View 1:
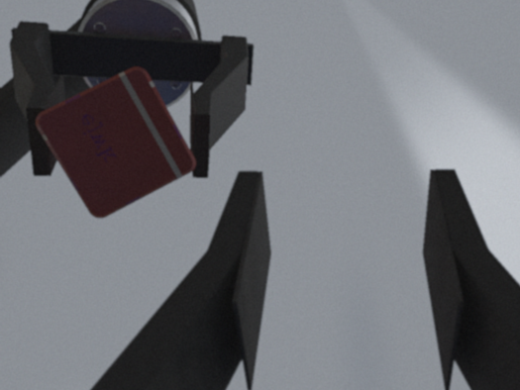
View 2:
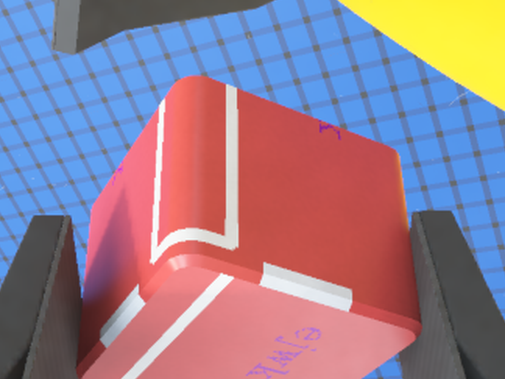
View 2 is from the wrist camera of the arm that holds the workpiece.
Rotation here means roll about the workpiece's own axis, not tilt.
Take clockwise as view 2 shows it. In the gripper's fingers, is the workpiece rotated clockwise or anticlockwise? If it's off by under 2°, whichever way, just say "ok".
Clockwise

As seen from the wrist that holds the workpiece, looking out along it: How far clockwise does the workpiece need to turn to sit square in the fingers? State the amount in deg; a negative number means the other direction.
-29

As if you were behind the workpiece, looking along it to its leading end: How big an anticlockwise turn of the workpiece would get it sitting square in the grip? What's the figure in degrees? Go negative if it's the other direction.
+29
